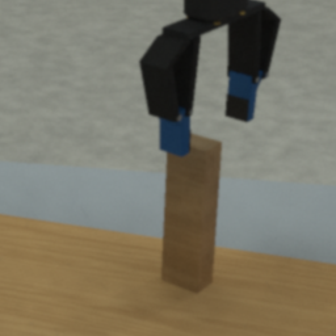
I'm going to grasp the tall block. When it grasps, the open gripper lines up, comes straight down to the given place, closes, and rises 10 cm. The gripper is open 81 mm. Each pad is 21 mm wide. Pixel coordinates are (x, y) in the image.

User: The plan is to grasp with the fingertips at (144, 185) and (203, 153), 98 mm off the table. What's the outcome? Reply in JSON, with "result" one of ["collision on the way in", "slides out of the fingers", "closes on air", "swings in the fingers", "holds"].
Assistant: {"result": "holds"}
